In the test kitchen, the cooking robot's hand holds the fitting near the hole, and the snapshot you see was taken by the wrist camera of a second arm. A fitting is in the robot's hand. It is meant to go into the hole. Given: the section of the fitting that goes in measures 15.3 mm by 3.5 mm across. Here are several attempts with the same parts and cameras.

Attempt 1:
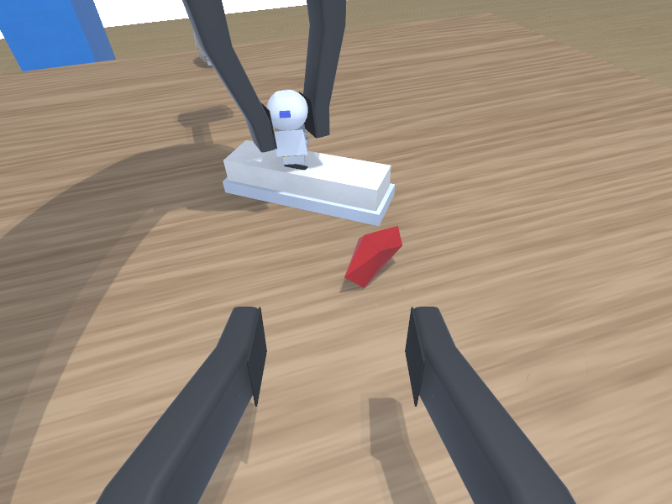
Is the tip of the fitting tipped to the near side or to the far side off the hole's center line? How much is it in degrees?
0.8° to the near side

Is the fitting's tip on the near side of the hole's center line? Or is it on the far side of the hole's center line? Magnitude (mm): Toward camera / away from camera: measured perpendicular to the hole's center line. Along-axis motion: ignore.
0.3 mm to the far side

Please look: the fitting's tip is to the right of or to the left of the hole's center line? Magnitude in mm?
0.6 mm left

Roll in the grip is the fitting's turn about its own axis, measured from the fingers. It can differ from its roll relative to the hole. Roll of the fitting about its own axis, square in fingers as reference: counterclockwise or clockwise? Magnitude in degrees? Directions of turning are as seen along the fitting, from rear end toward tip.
23.1° clockwise
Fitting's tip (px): (294, 162)
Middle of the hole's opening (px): (296, 166)
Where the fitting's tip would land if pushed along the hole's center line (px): (295, 166)

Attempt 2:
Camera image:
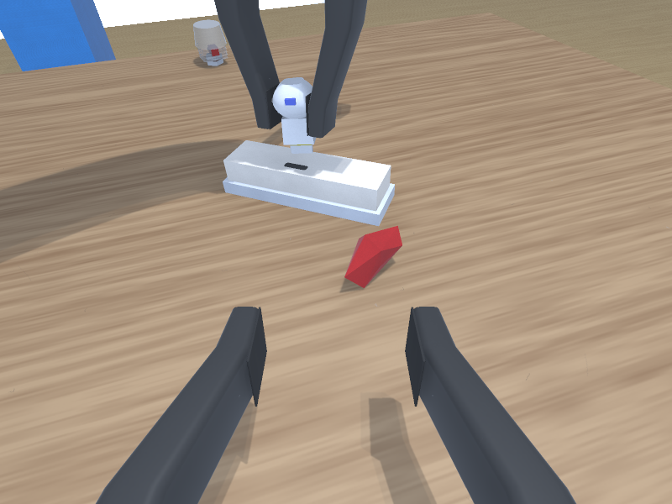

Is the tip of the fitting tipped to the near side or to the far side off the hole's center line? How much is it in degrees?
1.3° to the near side

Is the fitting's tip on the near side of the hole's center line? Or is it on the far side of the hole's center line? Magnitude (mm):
2.9 mm to the far side

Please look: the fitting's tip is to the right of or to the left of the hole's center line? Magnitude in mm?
5.4 mm right

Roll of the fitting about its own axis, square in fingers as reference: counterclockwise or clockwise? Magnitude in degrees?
15.9° counterclockwise
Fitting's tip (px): (302, 152)
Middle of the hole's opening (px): (296, 166)
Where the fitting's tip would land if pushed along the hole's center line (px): (303, 163)

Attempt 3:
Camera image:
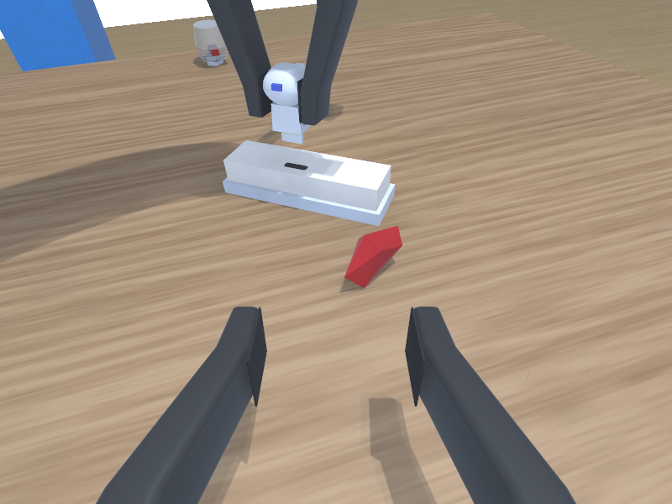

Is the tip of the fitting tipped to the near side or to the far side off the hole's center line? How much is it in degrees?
0.0°

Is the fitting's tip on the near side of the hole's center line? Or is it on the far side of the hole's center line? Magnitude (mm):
0.0 mm

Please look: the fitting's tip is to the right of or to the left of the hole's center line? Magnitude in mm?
0.0 mm

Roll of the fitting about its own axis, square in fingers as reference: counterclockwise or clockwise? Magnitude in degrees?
0.0°
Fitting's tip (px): (293, 141)
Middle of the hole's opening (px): (296, 166)
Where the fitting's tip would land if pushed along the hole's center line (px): (296, 166)

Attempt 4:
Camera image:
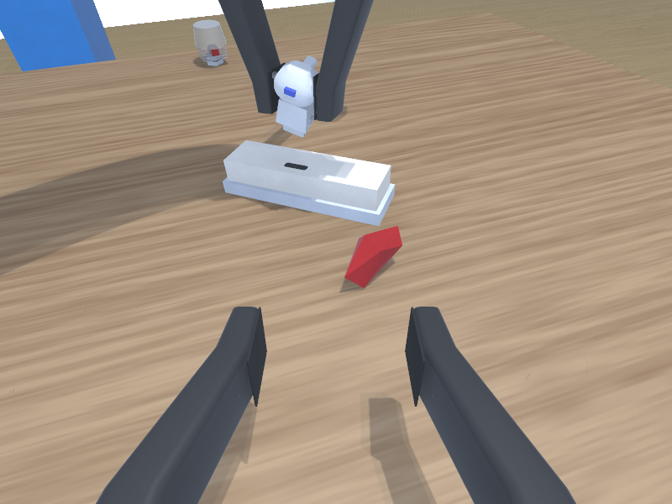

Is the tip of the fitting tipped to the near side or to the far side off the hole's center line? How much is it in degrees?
18.1° to the far side

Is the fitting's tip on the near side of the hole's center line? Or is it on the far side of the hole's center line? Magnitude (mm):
2.3 mm to the far side

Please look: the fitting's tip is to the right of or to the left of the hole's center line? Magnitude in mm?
1.3 mm right

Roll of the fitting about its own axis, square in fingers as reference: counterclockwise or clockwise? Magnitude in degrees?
1.7° clockwise
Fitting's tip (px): (294, 132)
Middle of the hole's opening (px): (296, 166)
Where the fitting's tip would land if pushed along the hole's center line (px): (297, 164)

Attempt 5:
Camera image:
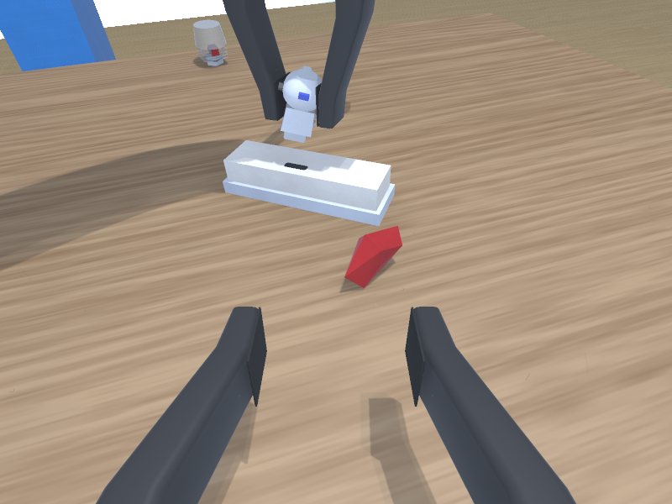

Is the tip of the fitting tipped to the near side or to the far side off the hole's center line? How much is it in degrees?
9.4° to the far side

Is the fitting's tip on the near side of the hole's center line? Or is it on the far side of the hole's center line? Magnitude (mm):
13.5 mm to the far side

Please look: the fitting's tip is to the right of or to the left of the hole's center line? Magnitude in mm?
0.9 mm right

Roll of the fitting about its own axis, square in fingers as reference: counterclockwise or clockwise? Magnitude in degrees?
21.3° counterclockwise
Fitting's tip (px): (294, 139)
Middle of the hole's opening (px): (296, 166)
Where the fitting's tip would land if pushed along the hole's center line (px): (296, 156)
